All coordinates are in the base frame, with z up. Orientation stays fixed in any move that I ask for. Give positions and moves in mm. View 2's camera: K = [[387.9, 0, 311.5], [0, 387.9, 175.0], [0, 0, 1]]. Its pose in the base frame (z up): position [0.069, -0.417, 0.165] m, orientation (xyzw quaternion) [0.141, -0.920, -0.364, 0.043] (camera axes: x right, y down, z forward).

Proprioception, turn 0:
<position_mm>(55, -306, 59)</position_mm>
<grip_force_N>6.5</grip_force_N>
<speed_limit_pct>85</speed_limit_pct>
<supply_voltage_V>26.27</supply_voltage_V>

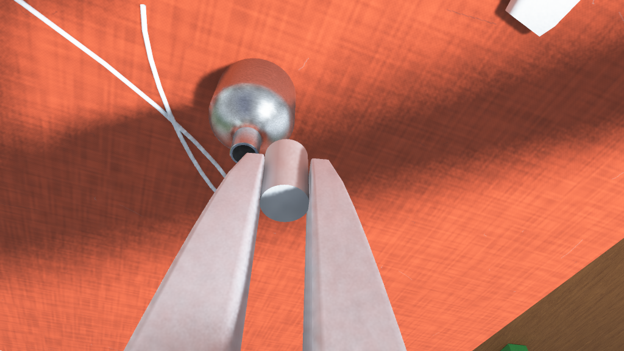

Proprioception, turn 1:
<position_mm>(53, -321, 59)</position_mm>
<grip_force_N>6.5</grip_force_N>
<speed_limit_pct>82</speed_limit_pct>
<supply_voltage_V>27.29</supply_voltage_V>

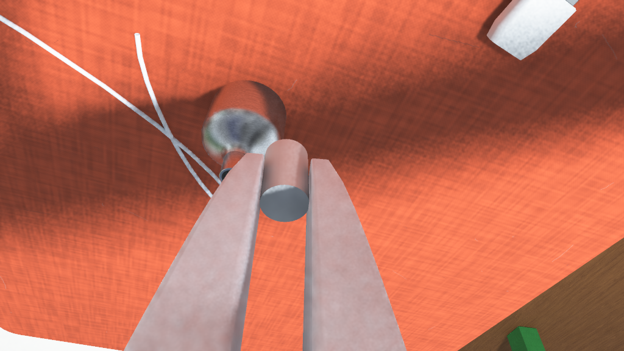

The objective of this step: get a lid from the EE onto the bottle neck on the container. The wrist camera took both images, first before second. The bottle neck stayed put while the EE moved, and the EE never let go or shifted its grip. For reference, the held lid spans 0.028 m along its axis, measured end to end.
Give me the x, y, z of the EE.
(53, -321, 59)

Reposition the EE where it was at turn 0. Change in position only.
(2, 15, 0)
